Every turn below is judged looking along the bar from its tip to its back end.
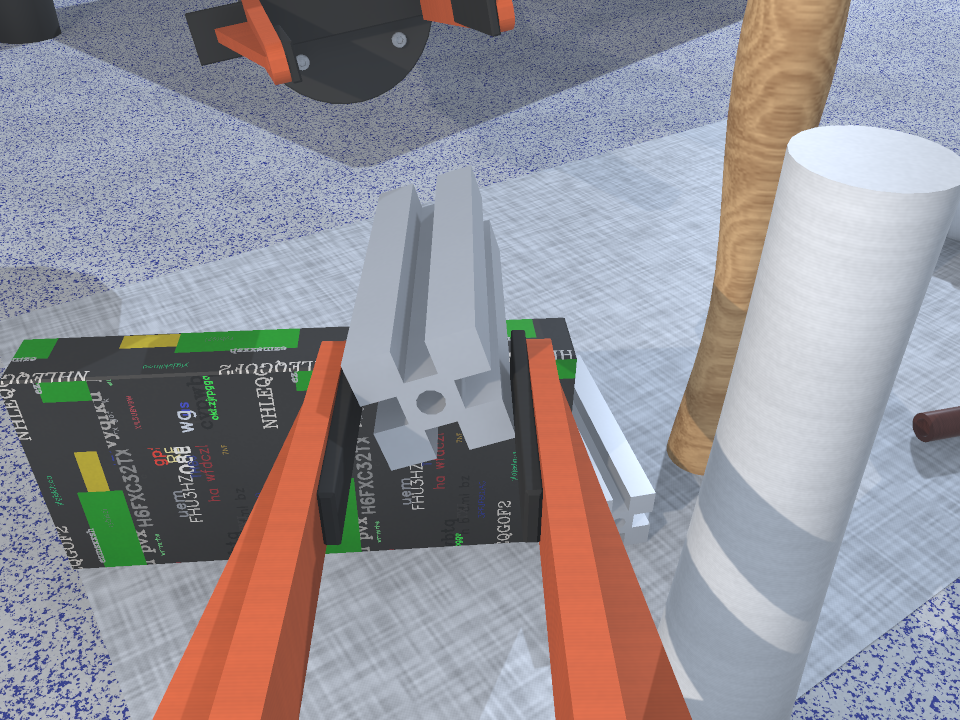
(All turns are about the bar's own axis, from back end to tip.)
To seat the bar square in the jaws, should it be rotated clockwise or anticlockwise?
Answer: Anticlockwise

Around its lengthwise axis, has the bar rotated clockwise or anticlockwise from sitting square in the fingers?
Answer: Clockwise
